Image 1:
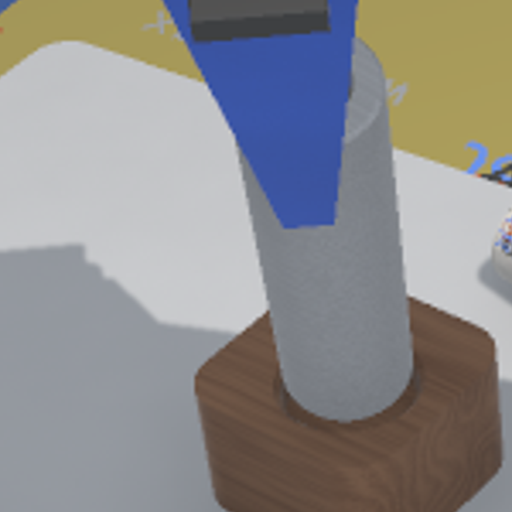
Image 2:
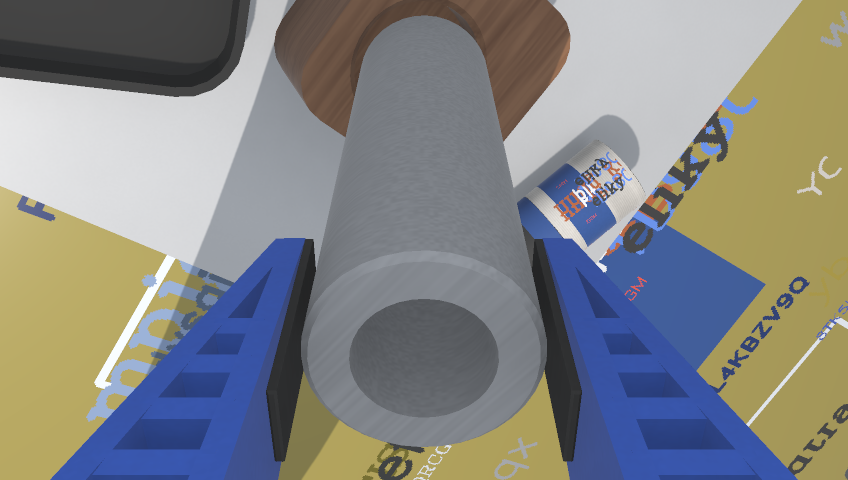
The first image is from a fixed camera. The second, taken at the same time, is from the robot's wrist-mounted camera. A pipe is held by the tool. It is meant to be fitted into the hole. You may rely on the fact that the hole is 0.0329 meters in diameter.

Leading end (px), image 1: (347, 362)
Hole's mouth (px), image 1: (349, 381)
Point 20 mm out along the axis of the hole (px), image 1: (341, 314)
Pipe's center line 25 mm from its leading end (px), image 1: (338, 306)
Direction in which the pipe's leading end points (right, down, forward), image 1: [0.01, 0.44, 0.90]
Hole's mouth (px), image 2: (420, 70)
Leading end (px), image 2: (424, 79)
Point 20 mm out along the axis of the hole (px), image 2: (450, 96)
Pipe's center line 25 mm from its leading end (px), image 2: (424, 117)
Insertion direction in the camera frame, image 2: [-0.34, -0.47, 0.82]
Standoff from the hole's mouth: 6.9 mm
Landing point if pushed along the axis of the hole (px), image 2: (414, 71)
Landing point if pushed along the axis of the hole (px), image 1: (349, 385)
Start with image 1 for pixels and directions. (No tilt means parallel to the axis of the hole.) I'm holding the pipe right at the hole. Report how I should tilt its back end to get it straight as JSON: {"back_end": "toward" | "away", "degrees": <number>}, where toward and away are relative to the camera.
{"back_end": "away", "degrees": 20}
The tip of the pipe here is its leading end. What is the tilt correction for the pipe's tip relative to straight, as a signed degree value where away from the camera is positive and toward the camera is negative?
-20°
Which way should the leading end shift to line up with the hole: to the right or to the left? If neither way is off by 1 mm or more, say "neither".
neither
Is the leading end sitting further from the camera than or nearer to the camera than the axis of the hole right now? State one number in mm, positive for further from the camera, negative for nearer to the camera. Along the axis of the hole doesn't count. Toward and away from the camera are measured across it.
-1.6
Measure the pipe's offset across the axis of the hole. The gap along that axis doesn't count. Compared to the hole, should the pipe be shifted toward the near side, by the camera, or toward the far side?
Toward the far side, 1.6 mm.
